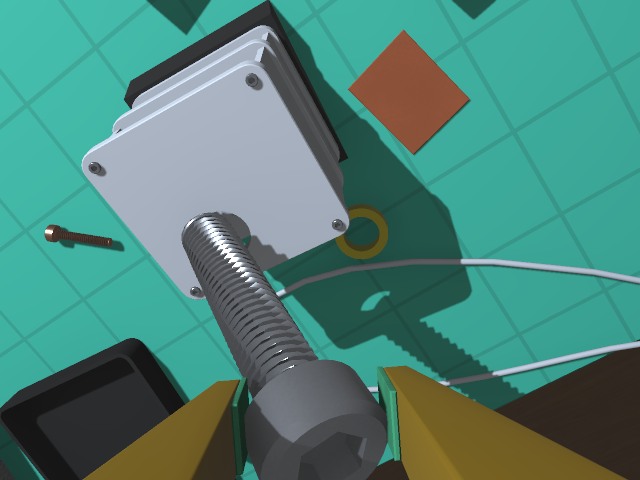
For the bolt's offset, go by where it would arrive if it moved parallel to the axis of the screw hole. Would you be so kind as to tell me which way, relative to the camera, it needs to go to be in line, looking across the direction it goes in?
Away from the camera

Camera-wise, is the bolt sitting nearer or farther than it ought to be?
nearer

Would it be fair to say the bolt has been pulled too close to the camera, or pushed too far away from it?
pulled

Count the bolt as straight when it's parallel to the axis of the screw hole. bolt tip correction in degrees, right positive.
21

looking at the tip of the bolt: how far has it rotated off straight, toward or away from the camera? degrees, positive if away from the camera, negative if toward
+9°

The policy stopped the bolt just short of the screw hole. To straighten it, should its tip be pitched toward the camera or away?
Its tip should be pitched toward the camera.

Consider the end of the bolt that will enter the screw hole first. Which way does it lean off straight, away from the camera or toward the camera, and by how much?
Away from the camera, 9°

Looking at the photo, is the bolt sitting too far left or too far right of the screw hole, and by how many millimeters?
Too far left, 5.9 mm
